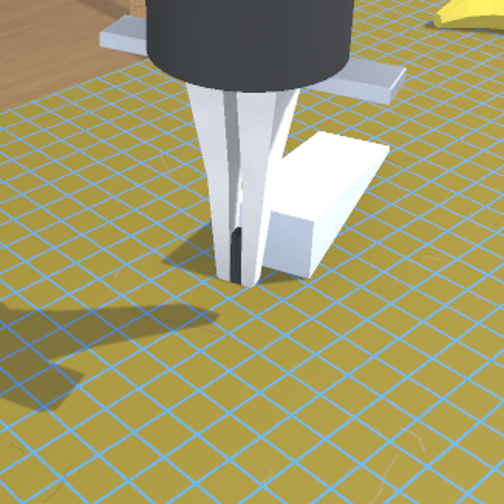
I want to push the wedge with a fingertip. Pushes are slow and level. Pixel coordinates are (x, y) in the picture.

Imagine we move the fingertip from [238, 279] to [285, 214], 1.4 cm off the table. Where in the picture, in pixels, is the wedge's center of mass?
[304, 198]

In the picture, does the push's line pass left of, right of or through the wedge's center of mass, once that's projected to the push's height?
Through it

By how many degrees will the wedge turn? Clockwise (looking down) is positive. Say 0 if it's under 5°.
0
